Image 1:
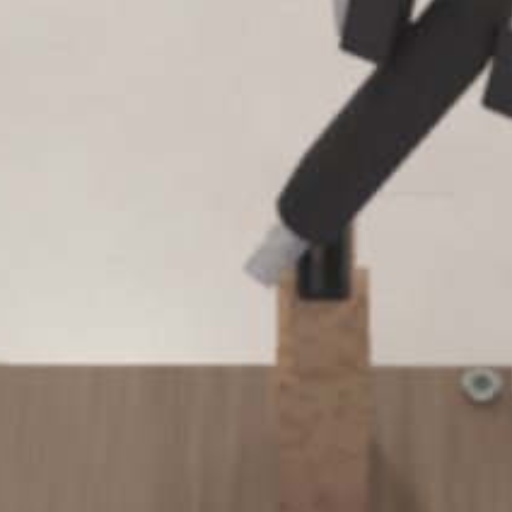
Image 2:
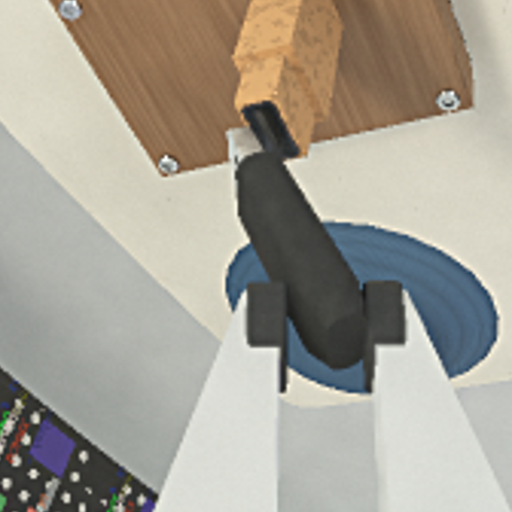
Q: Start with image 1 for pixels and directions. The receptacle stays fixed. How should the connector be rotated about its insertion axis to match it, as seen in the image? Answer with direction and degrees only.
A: counterclockwise 22 degrees

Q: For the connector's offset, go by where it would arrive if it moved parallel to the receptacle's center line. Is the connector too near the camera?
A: Yes

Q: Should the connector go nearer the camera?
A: No

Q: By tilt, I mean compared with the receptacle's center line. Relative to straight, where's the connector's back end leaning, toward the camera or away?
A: It's leaning toward the camera.

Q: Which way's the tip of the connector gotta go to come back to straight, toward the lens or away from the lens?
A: Toward

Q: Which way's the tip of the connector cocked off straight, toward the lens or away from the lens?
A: Away

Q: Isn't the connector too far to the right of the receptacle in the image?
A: No

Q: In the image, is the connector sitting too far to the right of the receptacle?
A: No

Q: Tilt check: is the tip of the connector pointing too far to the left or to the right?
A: left

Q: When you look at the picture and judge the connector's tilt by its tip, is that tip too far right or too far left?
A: The tip is too far left.
